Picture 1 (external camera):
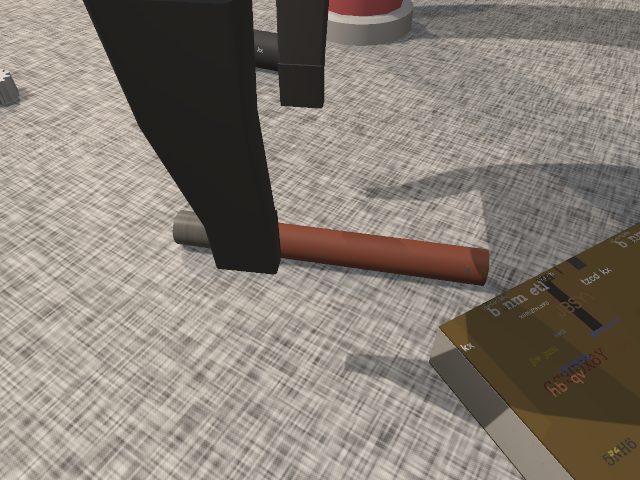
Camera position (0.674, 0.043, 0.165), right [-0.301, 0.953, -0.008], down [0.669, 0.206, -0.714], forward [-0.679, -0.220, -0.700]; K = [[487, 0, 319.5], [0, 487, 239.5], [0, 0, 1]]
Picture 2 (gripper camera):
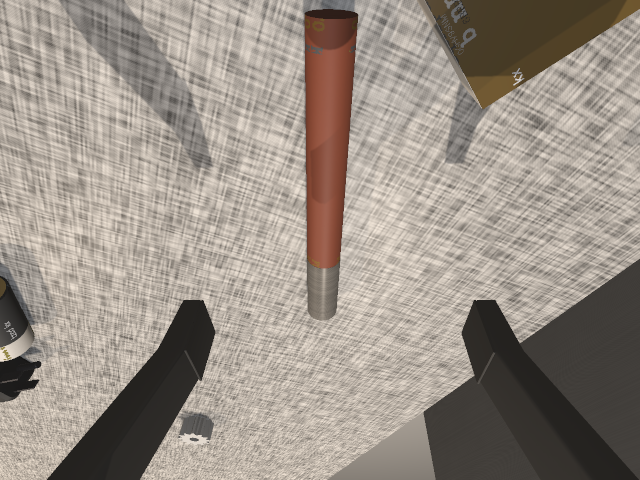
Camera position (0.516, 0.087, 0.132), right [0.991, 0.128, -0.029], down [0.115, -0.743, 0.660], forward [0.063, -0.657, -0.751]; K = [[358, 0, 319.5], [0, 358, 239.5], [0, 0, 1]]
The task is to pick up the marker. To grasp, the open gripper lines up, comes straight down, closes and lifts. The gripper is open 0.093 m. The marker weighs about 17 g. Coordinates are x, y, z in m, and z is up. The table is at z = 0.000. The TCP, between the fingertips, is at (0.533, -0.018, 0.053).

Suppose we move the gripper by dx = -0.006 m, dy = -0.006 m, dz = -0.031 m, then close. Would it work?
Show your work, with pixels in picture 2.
Open fingertips: (214, 264) and (427, 263)
Their height above the table: 0.022 m
Way in: clear.
Between the pads: nothing. They close 0.006 m short of it.
Answer: No

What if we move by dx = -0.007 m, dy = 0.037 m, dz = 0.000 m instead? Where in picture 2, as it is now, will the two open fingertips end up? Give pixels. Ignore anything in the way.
(178, 239) and (496, 237)

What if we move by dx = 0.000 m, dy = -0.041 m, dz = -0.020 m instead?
(226, 333) and (420, 334)

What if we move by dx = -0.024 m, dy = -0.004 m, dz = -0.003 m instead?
(147, 311) and (396, 311)

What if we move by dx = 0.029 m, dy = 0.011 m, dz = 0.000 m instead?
(292, 306) and (562, 306)

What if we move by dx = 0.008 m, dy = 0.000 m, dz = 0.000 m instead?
(232, 318) and (489, 319)

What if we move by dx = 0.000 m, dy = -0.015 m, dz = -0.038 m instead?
(233, 269) and (431, 268)

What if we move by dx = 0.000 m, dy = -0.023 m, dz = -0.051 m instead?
(238, 262) and (420, 261)

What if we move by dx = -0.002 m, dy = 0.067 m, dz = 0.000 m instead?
(183, 151) and (574, 144)
